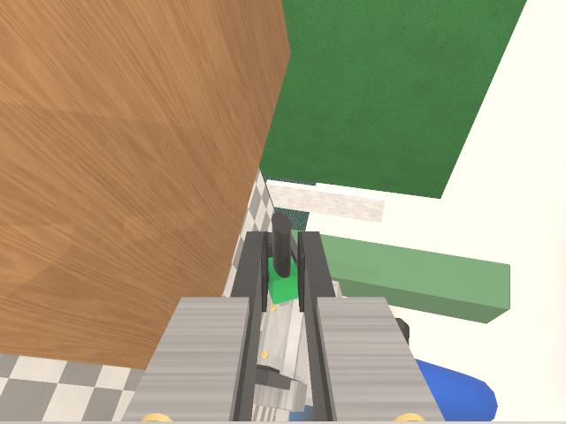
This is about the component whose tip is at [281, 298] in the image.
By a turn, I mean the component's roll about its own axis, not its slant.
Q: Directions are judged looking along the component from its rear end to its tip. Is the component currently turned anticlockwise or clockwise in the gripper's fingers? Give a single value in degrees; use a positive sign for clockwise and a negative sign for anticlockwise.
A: -18
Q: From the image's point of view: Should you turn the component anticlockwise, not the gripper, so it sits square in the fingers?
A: no
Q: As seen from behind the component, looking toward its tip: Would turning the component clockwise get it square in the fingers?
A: yes
